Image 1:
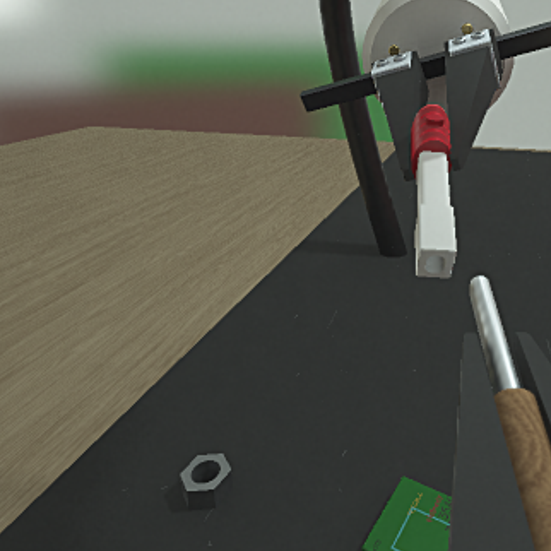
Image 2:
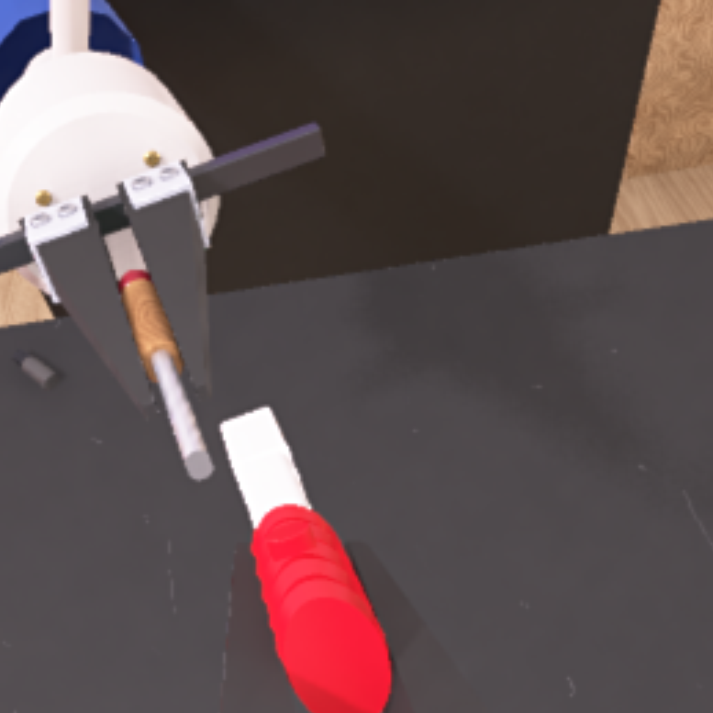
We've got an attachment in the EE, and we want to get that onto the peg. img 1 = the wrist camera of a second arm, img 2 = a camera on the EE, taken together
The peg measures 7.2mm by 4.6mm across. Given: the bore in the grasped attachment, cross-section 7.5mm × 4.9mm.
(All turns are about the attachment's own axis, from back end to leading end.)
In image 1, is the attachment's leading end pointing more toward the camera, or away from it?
toward
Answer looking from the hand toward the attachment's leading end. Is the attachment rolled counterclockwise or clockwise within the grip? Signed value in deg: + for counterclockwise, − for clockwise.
21.9
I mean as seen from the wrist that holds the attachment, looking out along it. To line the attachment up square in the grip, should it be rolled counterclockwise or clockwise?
clockwise
